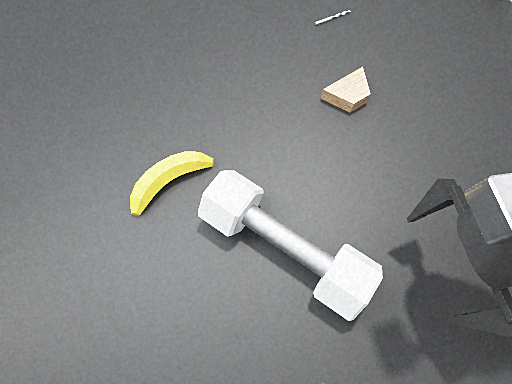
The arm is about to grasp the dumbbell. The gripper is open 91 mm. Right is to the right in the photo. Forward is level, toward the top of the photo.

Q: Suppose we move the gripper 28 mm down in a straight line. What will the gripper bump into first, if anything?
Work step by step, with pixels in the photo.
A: Path of the gripper's tip: (428, 267) to (417, 272)
Height above the table: 54 mm to 26 mm
Nothing is in the way.
Answer: Nothing
